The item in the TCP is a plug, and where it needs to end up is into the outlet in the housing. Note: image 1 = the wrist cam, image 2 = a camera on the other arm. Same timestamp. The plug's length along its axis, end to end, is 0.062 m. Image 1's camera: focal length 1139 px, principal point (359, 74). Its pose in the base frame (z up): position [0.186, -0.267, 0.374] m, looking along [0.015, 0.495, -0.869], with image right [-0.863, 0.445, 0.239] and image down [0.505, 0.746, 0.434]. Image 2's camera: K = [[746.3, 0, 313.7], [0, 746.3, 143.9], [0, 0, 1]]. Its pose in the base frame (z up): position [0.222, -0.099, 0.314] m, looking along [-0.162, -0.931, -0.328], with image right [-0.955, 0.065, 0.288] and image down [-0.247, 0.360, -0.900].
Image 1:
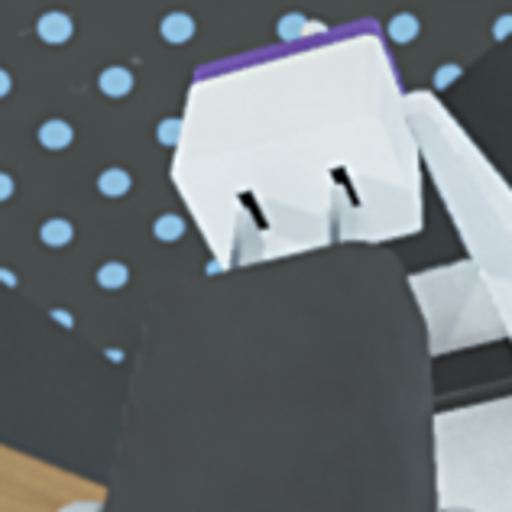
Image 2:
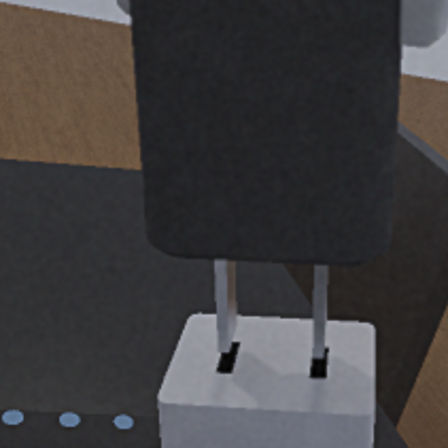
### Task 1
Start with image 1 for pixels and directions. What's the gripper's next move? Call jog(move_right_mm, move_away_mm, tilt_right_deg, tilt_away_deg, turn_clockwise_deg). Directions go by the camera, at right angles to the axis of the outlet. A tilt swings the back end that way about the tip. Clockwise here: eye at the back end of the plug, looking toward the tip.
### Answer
jog(0.0, 0.0, 0, 0, 0)

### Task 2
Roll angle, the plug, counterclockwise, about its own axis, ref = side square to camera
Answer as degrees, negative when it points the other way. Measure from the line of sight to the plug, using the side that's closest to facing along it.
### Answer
24
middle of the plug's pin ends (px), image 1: (297, 213)
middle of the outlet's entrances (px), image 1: (298, 199)
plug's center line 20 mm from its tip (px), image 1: (288, 330)
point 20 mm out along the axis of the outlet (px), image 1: (290, 312)
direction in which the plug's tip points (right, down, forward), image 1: [0.01, -0.56, 0.83]
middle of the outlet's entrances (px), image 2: (273, 359)
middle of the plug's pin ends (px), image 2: (273, 343)
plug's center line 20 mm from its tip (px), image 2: (272, 211)
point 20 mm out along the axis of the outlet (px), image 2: (273, 231)
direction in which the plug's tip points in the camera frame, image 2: [-0.02, 0.93, 0.36]
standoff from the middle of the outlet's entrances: 2.8 mm
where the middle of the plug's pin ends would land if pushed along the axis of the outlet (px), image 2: (273, 359)
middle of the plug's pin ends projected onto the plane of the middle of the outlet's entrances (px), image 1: (298, 199)
